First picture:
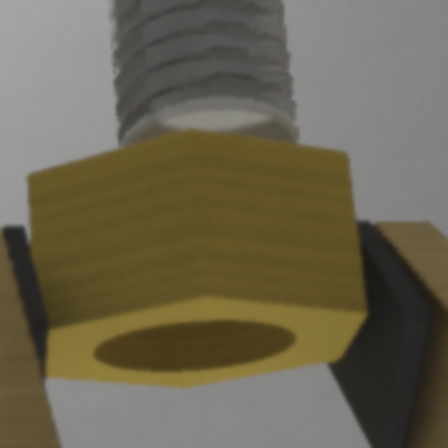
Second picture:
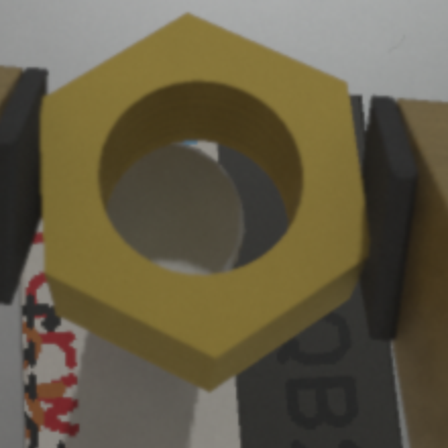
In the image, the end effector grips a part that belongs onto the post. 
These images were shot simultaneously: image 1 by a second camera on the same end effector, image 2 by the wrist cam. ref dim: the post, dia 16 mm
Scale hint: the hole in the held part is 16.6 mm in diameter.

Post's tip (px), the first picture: (209, 153)
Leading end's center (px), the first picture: (180, 193)
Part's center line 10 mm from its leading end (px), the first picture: (190, 305)
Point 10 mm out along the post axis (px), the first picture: (218, 257)
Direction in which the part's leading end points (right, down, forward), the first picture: [-0.03, -0.96, 0.27]
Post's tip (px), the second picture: (162, 218)
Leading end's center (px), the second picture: (196, 226)
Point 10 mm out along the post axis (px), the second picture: (164, 196)
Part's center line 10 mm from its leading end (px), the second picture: (199, 189)
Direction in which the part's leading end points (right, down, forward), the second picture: [0.03, 0.44, 0.90]
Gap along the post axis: 4.7 mm
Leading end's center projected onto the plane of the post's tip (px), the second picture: (194, 235)
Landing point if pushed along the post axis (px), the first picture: (176, 145)
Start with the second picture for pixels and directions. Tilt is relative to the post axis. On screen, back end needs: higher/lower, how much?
Lower, 8°
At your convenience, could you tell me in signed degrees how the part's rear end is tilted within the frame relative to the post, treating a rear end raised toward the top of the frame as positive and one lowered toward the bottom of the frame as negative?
+8°
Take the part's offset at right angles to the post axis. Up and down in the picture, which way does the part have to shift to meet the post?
Up
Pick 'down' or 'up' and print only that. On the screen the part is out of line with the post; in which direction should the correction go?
up
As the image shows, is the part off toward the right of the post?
Yes
